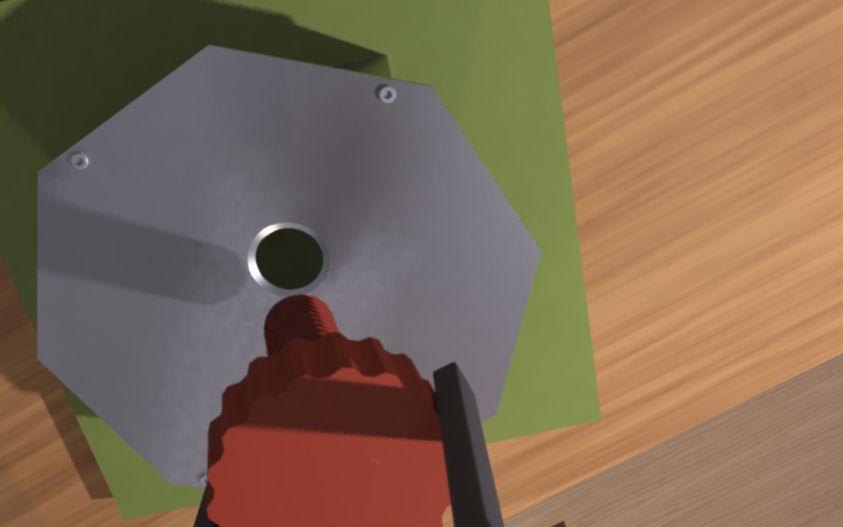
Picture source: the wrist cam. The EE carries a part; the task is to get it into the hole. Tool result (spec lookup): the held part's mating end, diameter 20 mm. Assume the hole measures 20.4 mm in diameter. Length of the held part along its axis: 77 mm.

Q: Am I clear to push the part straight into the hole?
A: No. Swing the part's rear end 8.5 deg left and 7.2 deg away from the camera, pivoting on its tip. Move the part 6.0 mm left and 8.4 mm toward the camera. Then slide it straight in.
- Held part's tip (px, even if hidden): (298, 326)
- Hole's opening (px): (289, 260)
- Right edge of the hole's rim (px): (322, 266)
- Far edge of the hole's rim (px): (283, 290)
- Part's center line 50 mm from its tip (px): (321, 413)
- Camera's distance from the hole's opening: 23.7 cm
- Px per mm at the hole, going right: 3.4
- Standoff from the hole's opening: 24.0 mm
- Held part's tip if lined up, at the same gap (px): (281, 295)
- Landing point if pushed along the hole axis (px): (304, 288)
